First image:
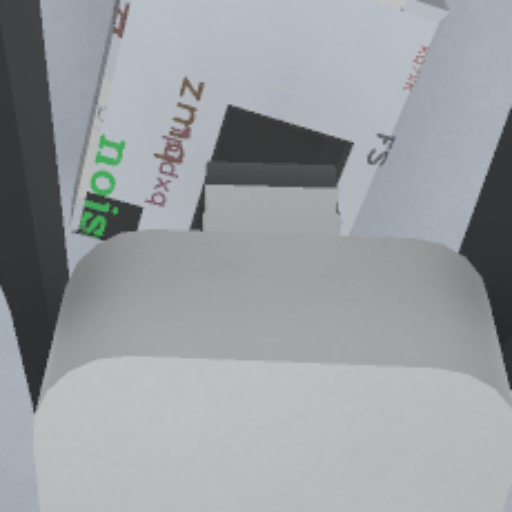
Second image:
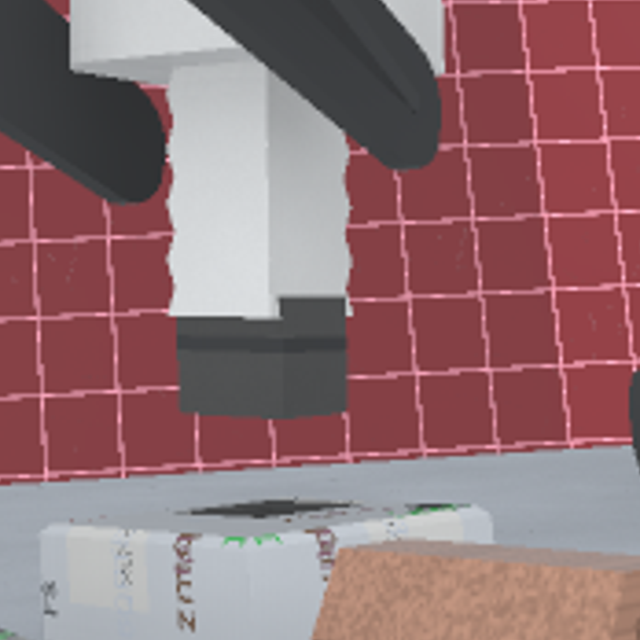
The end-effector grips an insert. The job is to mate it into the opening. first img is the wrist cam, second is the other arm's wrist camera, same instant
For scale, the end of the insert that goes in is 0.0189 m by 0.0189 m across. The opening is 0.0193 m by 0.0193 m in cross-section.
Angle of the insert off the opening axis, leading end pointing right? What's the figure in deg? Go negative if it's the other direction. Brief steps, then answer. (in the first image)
Leading end at (265, 223)
50 mm back along its center line: (263, 416)
If it were straight, that would be at (292, 414)
The difference has a component of 29.1 px left
At about 8.12 px/mm, that's 29.1 / 8.12 = 3.6 mm
Its rear end leans asin(3.6 / 50) = 4° that way, so its leading end points right
=> 4
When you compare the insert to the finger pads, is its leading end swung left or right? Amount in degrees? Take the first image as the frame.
right, 4 degrees
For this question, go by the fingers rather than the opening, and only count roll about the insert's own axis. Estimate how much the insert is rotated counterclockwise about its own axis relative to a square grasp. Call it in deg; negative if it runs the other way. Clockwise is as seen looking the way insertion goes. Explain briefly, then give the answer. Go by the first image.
Across its leading end, its midline runs from (207, 221) to (324, 225)
Square in the fingers, that would run from (207, 221) to (324, 225)
So it's rolled about 0°
=> 0
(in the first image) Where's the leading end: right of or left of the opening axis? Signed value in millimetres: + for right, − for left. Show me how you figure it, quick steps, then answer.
Leading end at (265, 223), opening at (268, 189)
Gap along the axis ≈ 14.3 mm
Pushed straight in, it lands at (260, 181)
Its miss has a component of 7.4 px left
Scale that way ≈ 6.23 px/mm
Offset = 7.4 / 6.23 = 1.2 mm
=> -1.2
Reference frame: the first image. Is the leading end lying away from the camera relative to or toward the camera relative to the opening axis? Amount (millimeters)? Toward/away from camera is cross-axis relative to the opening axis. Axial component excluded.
toward, 1.5 mm
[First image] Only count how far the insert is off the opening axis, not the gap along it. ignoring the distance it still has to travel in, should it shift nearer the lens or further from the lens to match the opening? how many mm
further from the lens, 1.5 mm
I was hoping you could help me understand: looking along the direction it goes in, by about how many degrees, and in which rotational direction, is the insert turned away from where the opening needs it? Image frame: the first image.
16° counterclockwise
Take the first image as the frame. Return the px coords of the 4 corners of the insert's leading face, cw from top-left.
(210, 161), (331, 165), (317, 280), (205, 276)
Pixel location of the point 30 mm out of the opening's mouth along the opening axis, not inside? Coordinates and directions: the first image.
(282, 283)
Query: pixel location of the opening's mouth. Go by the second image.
(266, 508)
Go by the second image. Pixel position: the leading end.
(263, 413)
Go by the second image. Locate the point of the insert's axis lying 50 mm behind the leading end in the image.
(258, 90)
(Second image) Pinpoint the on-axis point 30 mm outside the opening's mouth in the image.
(251, 310)
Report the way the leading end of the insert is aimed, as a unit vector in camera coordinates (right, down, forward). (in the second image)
[0.00, 0.99, -0.16]
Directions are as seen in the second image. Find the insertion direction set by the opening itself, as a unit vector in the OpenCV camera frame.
[0.06, 0.98, -0.20]
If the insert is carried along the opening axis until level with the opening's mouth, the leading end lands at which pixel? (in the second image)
(270, 509)
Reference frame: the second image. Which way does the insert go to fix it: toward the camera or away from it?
Away from the camera, 1.8 mm.
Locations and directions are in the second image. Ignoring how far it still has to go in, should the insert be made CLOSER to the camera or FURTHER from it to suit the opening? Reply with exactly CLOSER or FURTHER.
FURTHER
